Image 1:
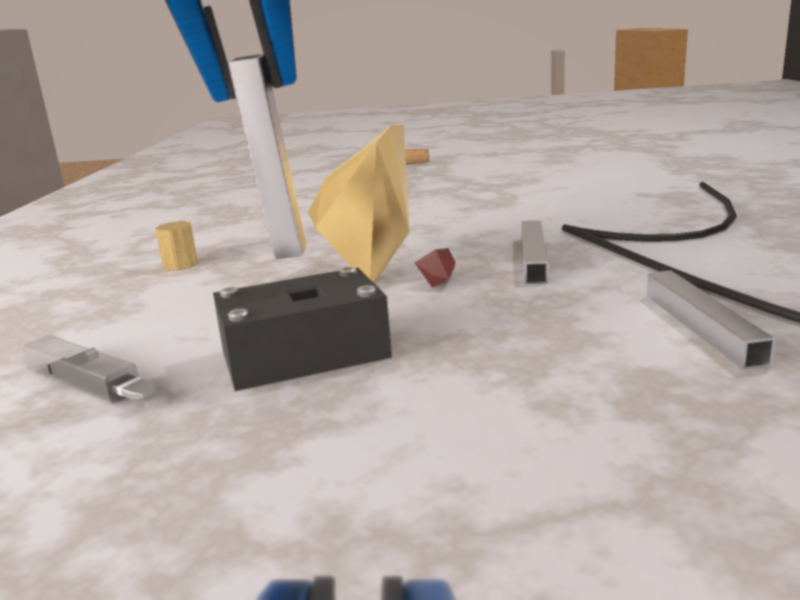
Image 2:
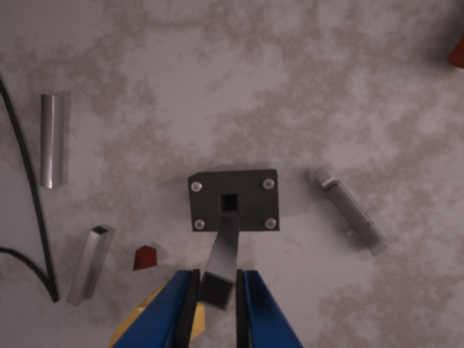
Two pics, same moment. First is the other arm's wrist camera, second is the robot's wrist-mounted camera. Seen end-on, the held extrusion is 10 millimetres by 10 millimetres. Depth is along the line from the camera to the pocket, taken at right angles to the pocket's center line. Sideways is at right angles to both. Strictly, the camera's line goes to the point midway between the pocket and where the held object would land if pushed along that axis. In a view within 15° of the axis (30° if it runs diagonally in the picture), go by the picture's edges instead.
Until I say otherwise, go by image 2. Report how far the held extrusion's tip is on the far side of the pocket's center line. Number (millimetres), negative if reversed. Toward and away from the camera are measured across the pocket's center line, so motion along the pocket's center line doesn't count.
8.2
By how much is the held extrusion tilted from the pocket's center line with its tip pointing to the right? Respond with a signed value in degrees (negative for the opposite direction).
-3
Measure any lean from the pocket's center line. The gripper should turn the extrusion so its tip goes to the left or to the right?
So the tip goes to the right.
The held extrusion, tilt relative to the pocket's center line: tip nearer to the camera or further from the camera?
Further
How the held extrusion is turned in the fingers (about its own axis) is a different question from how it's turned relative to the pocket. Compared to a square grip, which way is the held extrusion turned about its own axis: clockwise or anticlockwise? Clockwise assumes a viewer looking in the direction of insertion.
Clockwise
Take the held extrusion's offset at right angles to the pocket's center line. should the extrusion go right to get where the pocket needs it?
no
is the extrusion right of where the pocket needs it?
yes
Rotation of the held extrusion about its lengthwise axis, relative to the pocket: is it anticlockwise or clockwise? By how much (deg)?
Clockwise, 23°
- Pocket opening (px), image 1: (305, 293)
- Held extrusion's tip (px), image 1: (291, 252)
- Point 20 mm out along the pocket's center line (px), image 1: (298, 237)
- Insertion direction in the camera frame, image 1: [0.07, 0.93, 0.36]
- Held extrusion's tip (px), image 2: (228, 226)
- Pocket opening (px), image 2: (228, 203)
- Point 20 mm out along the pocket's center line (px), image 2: (222, 213)
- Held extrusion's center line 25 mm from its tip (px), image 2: (225, 242)
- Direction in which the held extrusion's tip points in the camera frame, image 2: [0.05, -0.08, 1.00]
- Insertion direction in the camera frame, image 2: [0.14, -0.15, 0.98]
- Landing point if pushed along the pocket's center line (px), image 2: (232, 219)
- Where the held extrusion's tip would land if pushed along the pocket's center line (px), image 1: (295, 285)
